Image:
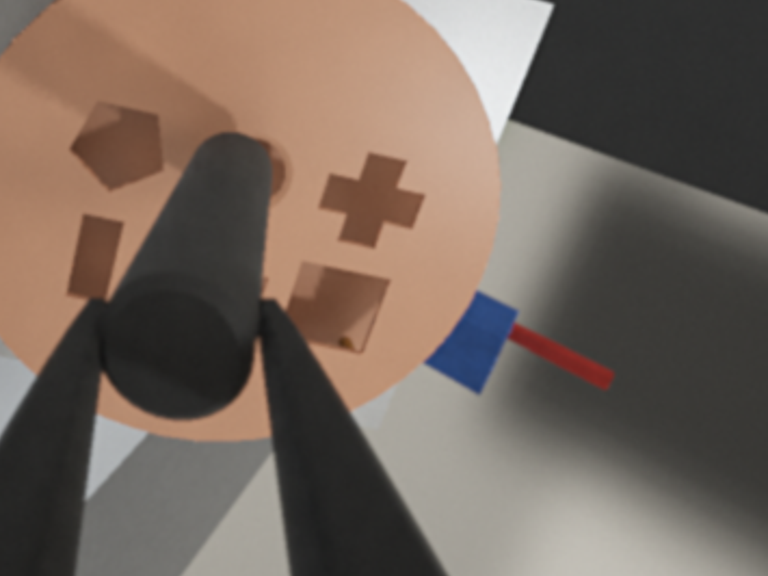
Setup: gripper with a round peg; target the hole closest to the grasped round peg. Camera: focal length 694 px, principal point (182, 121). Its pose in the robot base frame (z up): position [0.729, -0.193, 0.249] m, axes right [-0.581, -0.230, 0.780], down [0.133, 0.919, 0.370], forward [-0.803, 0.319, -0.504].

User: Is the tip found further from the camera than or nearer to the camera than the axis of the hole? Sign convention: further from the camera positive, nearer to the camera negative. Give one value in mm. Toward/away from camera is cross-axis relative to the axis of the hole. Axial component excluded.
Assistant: -7.4
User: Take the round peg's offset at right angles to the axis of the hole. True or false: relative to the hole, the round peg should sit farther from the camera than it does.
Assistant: True
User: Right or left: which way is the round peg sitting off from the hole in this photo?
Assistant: left
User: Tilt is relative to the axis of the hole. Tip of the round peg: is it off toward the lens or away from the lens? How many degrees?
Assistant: Away from the lens, 10°
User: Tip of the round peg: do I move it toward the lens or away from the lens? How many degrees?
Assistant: Toward the lens, 10°
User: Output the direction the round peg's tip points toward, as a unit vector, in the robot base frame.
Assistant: [-0.89, 0.10, -0.44]
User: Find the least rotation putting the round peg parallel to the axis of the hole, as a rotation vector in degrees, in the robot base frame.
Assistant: [-4, -10, 5]
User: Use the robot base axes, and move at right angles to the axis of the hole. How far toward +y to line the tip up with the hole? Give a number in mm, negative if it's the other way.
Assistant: 4.8
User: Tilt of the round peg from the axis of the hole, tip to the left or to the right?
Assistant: right
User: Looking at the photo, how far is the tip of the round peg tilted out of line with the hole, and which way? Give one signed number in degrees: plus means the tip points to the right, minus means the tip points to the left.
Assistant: 7°
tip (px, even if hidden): (231, 170)
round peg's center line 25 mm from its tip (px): (223, 195)
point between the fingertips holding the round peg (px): (182, 314)
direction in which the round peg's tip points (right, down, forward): [0.15, -0.19, 0.97]
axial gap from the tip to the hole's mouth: 11.7 mm
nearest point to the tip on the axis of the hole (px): (250, 190)
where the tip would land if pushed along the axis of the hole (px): (228, 155)
